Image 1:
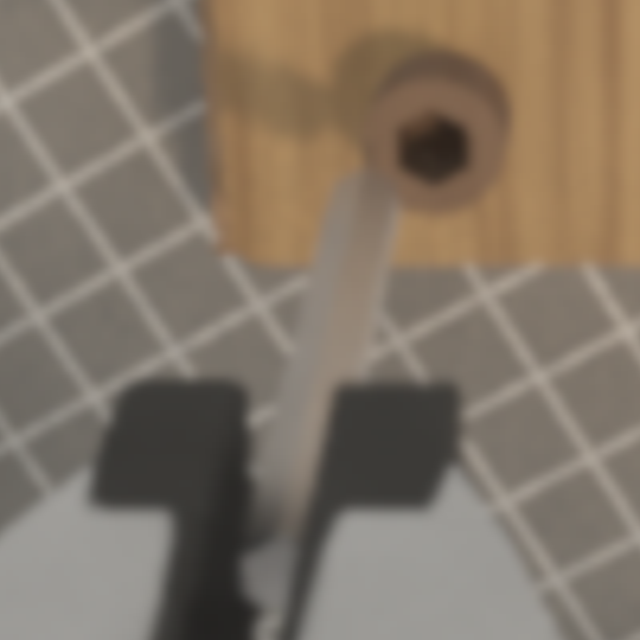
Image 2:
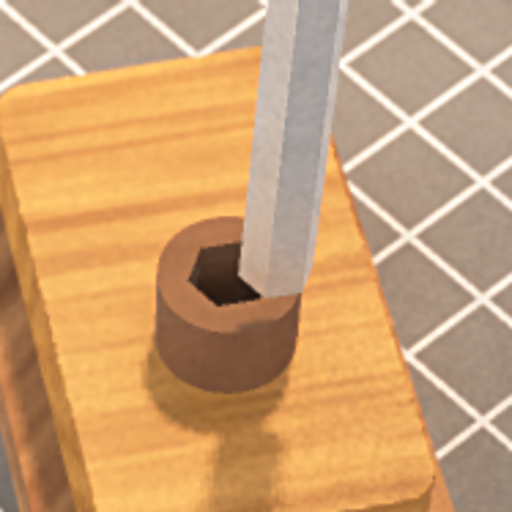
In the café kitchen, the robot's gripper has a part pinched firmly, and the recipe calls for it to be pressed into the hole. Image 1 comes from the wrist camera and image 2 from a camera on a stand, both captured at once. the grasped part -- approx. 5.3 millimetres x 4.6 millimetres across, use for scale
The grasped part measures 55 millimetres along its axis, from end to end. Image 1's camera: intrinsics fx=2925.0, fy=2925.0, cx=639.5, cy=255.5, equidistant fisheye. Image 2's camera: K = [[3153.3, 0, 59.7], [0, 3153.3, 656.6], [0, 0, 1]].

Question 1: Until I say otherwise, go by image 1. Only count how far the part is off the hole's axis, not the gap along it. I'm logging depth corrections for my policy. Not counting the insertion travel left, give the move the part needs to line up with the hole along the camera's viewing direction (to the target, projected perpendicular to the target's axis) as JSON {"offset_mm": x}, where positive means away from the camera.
{"offset_mm": -3.4}

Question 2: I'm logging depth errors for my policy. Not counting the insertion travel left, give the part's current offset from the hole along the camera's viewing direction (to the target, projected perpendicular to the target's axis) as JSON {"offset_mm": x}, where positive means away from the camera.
{"offset_mm": 3.4}

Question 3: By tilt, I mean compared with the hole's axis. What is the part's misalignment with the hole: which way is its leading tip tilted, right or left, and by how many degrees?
Left, 2 degrees

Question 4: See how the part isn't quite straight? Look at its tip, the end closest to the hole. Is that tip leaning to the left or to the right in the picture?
Left

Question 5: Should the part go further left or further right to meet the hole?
right
